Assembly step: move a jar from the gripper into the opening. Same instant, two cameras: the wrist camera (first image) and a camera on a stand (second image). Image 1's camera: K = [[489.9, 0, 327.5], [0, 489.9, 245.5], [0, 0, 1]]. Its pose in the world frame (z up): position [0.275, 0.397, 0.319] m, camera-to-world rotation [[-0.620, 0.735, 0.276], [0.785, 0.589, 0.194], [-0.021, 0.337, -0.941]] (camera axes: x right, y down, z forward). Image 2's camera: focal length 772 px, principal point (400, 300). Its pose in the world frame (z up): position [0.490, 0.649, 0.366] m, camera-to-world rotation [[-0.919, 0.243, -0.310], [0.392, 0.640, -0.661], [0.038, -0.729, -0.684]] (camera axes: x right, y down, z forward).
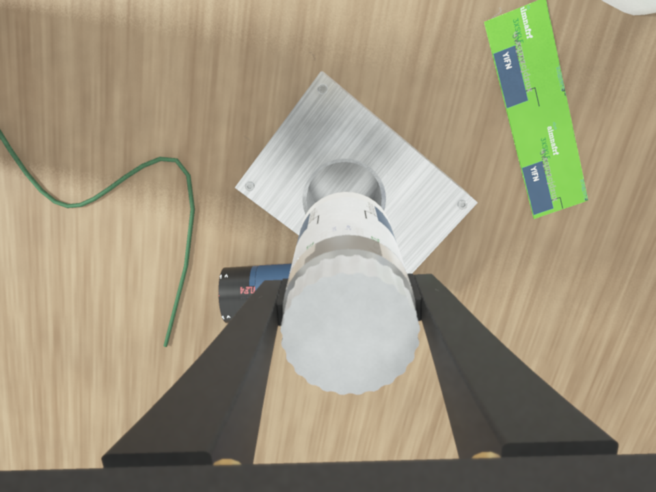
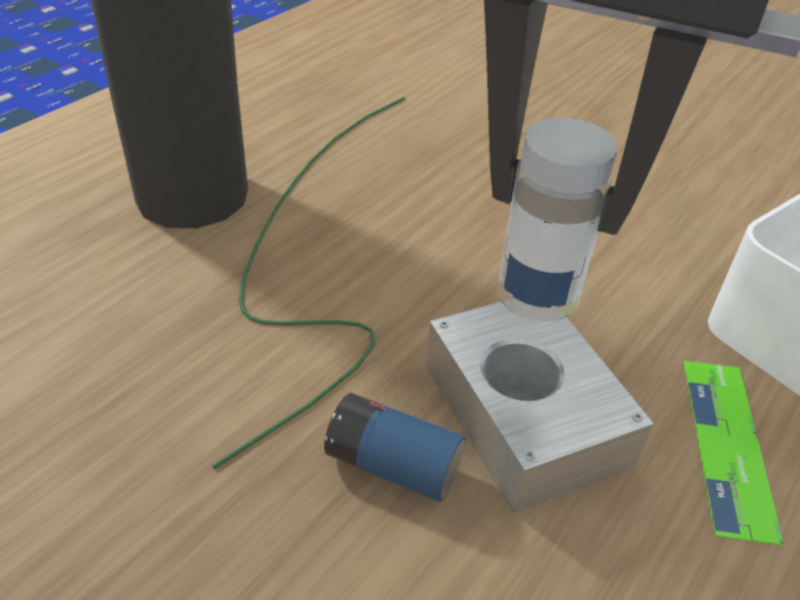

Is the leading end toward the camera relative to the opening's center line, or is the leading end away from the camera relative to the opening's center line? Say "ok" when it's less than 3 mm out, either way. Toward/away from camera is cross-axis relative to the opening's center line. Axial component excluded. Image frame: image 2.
ok
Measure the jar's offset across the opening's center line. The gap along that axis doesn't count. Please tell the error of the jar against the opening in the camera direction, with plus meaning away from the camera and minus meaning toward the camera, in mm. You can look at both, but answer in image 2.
-2 mm
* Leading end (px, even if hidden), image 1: (345, 235)
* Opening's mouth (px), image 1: (344, 200)
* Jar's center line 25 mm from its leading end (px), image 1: (346, 257)
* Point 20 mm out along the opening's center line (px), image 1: (344, 211)
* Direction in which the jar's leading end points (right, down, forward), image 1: [0.02, -0.34, 0.94]
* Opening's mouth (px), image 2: (522, 368)
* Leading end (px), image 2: (537, 296)
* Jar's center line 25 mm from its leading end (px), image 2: (546, 253)
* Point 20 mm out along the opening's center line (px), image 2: (528, 340)
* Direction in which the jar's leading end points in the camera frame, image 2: [-0.04, 0.73, 0.68]
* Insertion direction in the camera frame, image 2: [-0.04, 0.73, 0.68]
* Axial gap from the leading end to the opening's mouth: 51 mm
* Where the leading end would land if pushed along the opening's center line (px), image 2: (521, 370)
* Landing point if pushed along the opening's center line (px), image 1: (344, 203)
